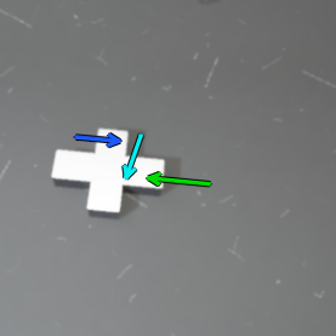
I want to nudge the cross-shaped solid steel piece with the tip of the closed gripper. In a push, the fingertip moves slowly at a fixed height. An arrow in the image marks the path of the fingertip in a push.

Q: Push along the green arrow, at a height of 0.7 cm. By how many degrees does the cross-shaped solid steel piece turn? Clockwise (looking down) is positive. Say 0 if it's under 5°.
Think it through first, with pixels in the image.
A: The push goes from (209, 183) to (149, 178).
In the image, it goes mostly left.
The center of mass is at (108, 173).
The push's line passes through the center of mass.
Pushing left, through the center of mass, slides it with almost no turn.
Answer: 0
